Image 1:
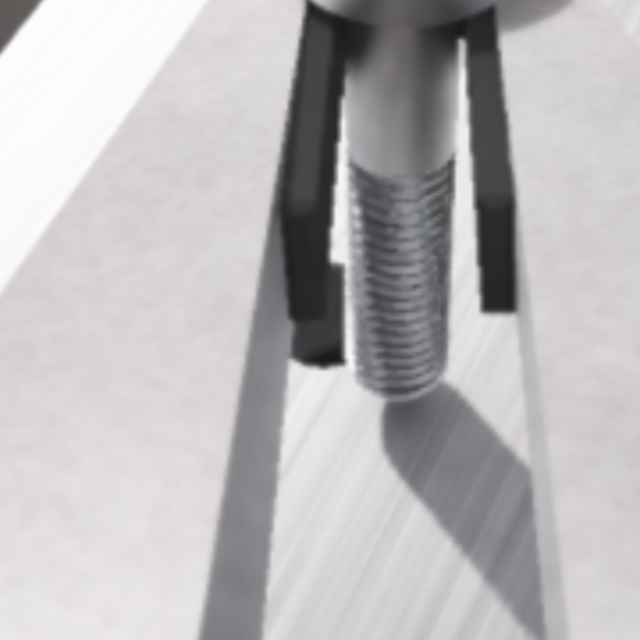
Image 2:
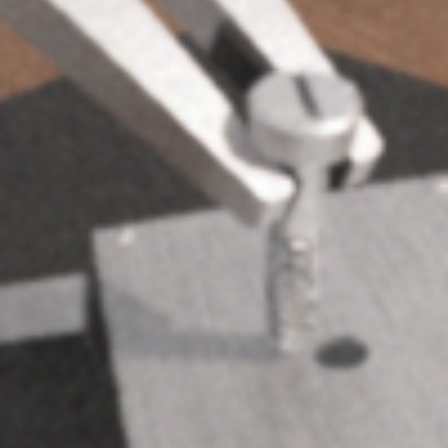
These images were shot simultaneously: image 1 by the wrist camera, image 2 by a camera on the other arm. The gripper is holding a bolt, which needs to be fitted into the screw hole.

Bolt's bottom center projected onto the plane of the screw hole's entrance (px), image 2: (288, 352)
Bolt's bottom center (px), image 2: (287, 332)
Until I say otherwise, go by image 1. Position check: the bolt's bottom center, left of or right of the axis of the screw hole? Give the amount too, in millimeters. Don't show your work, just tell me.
Right, 5 mm
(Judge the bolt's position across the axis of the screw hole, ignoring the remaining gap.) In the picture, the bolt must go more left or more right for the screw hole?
More left
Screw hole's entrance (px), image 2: (341, 352)
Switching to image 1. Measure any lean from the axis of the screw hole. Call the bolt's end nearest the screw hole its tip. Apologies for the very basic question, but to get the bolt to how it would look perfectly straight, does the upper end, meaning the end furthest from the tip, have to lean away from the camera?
No
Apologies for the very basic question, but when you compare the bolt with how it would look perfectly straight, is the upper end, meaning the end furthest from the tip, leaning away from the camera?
Yes
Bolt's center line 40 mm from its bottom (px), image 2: (302, 136)
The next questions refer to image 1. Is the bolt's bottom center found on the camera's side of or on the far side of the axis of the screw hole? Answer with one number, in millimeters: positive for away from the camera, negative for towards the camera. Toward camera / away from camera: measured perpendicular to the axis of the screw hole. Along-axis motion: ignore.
-7
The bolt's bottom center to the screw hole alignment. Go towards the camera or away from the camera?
Away
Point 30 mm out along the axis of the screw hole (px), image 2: (333, 189)
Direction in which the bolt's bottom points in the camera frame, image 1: [-0.01, 0.81, 0.58]
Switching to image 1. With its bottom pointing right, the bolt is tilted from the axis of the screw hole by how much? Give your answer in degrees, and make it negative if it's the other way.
-5
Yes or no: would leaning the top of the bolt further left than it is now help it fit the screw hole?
yes
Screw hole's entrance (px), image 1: (325, 314)
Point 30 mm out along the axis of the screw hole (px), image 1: (290, 118)
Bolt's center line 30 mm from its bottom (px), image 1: (402, 74)
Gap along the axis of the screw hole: 4 mm
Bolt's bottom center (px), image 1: (397, 361)
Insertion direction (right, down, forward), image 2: [0.03, 0.76, 0.64]
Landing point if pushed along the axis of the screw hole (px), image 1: (400, 383)
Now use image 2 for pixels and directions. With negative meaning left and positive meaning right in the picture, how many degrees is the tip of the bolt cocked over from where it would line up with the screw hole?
-6°
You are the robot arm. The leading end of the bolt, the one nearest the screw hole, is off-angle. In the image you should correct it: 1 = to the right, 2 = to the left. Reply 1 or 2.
1
